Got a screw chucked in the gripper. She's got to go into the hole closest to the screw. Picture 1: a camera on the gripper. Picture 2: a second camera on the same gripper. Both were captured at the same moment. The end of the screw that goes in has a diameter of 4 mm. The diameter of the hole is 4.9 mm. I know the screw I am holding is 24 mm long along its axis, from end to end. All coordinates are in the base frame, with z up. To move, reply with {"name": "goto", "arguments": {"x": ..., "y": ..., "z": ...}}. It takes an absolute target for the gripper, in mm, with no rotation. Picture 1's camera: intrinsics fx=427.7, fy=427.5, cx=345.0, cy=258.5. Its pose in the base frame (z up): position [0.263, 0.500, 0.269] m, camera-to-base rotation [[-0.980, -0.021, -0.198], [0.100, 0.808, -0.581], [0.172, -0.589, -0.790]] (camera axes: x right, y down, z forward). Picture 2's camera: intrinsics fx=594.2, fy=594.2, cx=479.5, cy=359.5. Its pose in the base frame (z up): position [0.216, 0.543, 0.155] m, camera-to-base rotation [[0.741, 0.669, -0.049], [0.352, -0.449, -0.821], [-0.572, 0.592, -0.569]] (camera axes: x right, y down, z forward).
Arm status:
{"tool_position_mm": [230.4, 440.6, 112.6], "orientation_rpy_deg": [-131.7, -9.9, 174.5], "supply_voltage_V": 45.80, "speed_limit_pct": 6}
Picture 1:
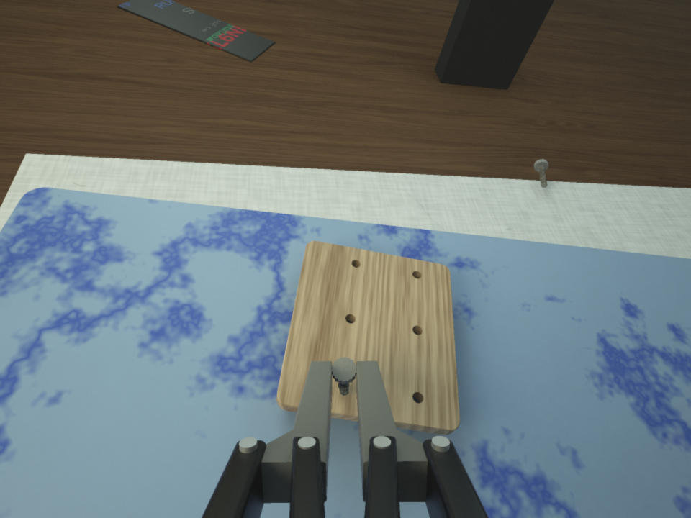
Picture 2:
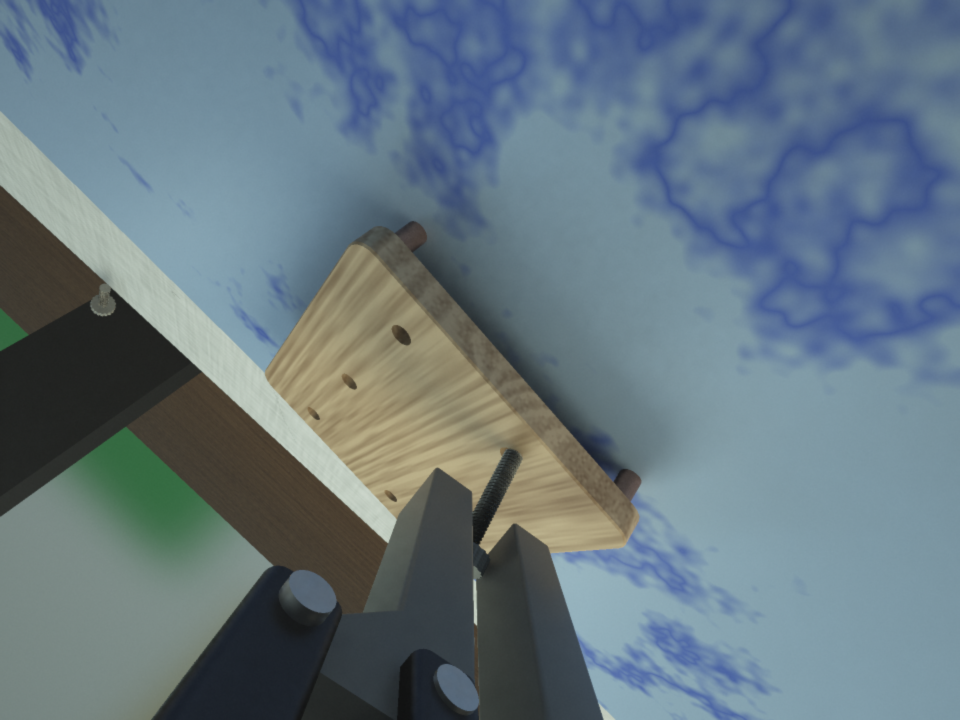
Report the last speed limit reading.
6%

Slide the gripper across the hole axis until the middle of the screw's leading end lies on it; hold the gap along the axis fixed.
{"name": "goto", "arguments": {"x": 230.2, "y": 438.1, "z": 112.6}}
